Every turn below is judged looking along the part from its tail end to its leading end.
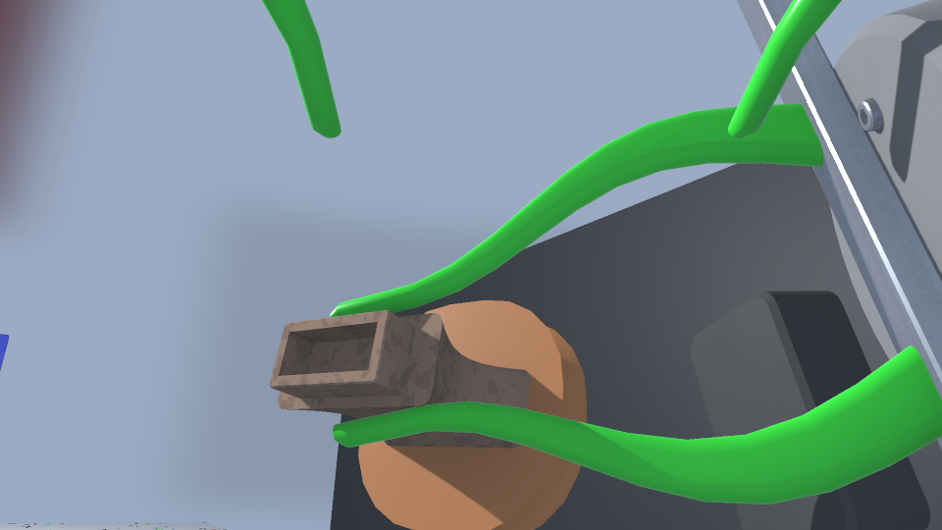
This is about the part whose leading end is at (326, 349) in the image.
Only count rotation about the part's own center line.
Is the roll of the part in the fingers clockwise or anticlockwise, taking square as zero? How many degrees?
Anticlockwise, 13.0 deg
